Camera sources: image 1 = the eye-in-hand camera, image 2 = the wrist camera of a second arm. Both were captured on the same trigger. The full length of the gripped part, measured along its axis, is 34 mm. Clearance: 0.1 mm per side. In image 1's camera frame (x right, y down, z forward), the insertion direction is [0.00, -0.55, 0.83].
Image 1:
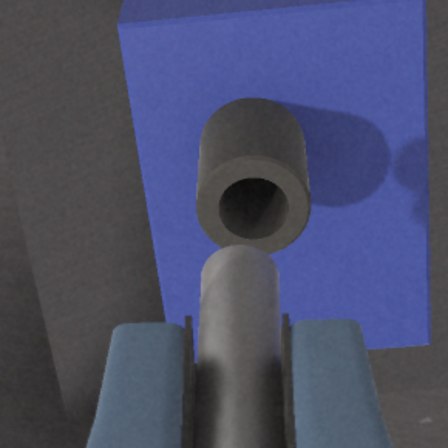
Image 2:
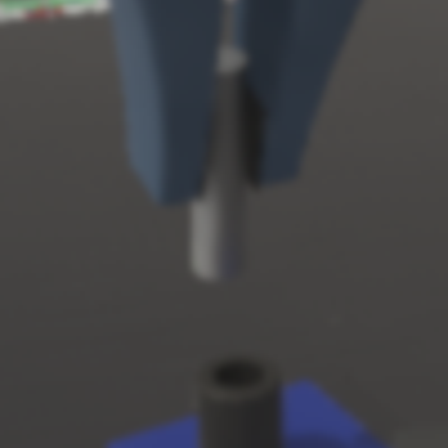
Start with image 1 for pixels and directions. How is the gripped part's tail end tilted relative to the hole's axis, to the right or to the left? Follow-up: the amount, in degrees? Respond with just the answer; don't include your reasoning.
0.3 degrees left
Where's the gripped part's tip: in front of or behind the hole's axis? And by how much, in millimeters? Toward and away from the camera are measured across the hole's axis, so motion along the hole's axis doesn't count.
2 mm in front
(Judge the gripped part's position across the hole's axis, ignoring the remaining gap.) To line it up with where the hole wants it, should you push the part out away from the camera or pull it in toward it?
Push out
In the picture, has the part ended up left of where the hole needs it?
Yes
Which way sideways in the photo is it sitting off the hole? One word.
left
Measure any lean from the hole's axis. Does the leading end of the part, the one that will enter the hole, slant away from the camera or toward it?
toward
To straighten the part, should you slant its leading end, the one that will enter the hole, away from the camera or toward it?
away
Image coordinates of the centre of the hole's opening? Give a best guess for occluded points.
(253, 208)
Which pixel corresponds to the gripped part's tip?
(240, 276)
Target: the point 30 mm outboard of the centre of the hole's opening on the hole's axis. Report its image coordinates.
(256, 357)
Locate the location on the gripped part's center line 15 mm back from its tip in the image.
(239, 370)
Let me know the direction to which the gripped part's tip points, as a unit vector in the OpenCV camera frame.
[0.01, -0.61, 0.79]
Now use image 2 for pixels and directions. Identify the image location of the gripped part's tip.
(220, 265)
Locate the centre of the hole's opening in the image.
(238, 374)
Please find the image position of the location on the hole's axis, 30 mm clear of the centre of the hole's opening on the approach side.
(232, 199)
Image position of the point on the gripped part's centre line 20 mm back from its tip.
(218, 148)
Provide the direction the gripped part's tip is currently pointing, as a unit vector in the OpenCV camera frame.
[-0.03, 0.84, 0.55]
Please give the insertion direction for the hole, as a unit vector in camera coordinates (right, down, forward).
[0.00, 0.87, 0.49]
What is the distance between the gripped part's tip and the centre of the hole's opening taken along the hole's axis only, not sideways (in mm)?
18
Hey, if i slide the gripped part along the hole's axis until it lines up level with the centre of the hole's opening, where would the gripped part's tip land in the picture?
(224, 370)
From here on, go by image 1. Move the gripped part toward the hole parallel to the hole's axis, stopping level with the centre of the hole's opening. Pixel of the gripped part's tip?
(240, 193)
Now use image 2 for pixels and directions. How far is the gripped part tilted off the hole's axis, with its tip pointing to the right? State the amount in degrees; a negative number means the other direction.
-1.3
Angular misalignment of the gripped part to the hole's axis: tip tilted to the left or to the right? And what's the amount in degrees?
1.3 degrees left
